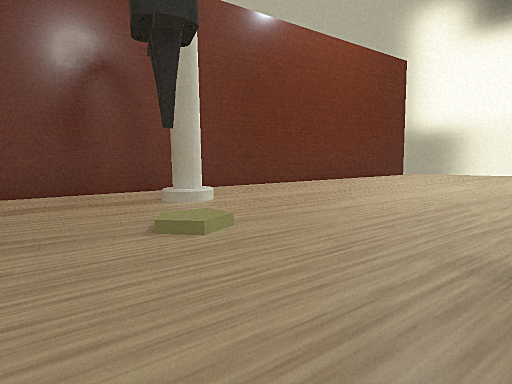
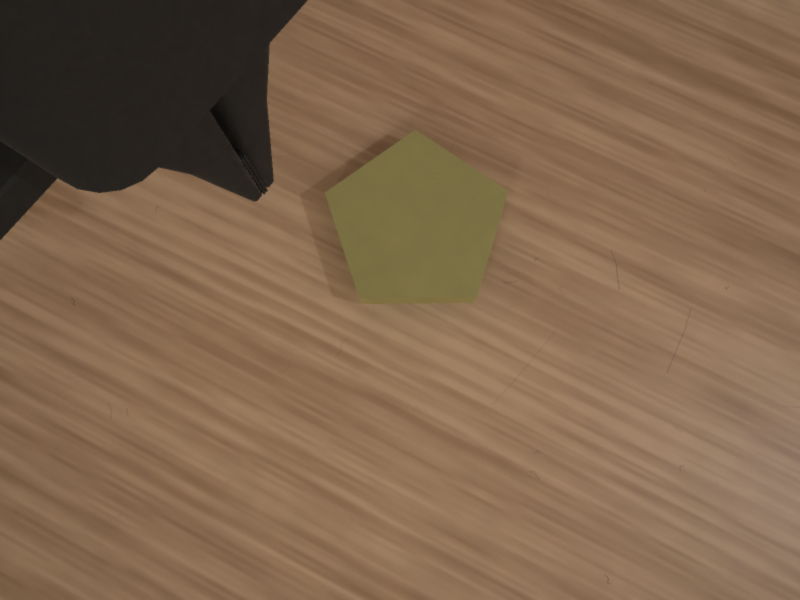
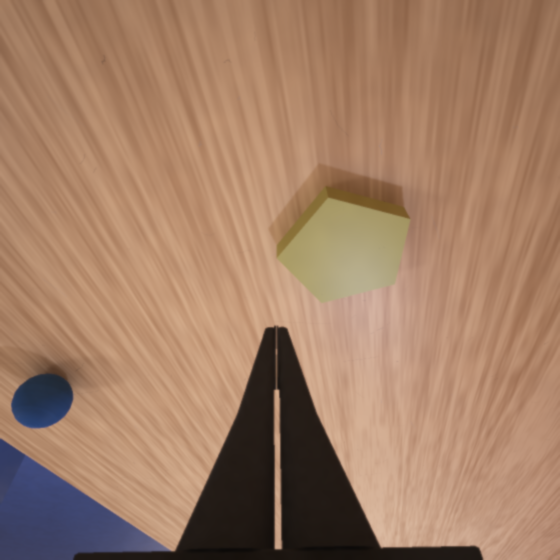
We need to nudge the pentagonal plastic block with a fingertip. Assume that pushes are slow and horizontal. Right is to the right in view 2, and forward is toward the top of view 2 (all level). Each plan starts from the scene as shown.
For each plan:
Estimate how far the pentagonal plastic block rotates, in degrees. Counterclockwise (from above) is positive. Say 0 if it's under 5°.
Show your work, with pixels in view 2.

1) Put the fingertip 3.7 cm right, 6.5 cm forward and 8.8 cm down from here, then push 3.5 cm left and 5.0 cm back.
Center of mass: (416, 225)
Path: (396, 122) to (313, 230)
Looking along the push, its line passes 3.5 cm right of the center of mass.
Pushing on the right turns it counterclockwise.
Answer: 13

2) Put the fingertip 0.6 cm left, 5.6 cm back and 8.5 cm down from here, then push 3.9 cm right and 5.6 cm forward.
Center of mass: (416, 225)
Path: (289, 399) to (386, 263)
Looking along the push, its line passes 0.1 cm left of the center of mass.
That leaves almost no lever to turn it.
Answer: 0

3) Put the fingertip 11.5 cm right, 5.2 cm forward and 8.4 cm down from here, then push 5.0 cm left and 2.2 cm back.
Center of mass: (416, 225)
Path: (575, 146) to (460, 195)
Looking along the push, its line passes 0.4 cm right of the center of mass.
That leaves almost no lever to turn it.
Answer: 0

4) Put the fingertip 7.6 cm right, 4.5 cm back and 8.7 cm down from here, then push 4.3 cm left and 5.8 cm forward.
Center of mass: (416, 225)
Path: (492, 370) to (386, 232)
Looking along the push, its line passes 1.2 cm left of the center of mass.
Pushing on the left turns it clockwise.
Answer: -22

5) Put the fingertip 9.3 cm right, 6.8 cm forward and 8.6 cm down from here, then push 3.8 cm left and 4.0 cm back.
Center of mass: (416, 225)
Path: (524, 114) to (439, 201)
The line of the push goes through the center of mass.
That leaves almost no lever to turn it.
Answer: 0

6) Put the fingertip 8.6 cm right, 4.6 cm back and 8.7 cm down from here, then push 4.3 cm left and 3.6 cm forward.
Center of mass: (416, 225)
Path: (517, 373) to (411, 287)
Looking along the push, its line passes 2.2 cm left of the center of mass.
Pushing on the left turns it clockwise.
Answer: -14
